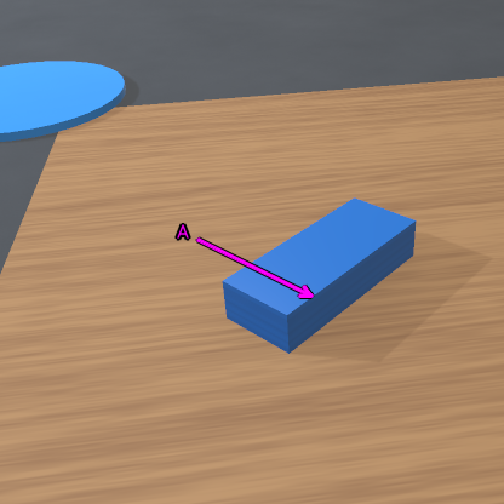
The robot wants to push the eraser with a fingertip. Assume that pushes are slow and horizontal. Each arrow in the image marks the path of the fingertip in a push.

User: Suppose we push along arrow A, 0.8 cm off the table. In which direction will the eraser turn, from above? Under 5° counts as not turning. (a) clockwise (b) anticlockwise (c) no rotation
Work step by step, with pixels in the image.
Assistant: The push goes from [198, 239] to [310, 295].
In the image, it goes mostly right.
The center of mass is at [325, 267]. Projected to the push's height, it's at [325, 262].
The push's line passes below the center of mass.
Pushing right, below the center of mass, turns it counterclockwise.
Answer: b
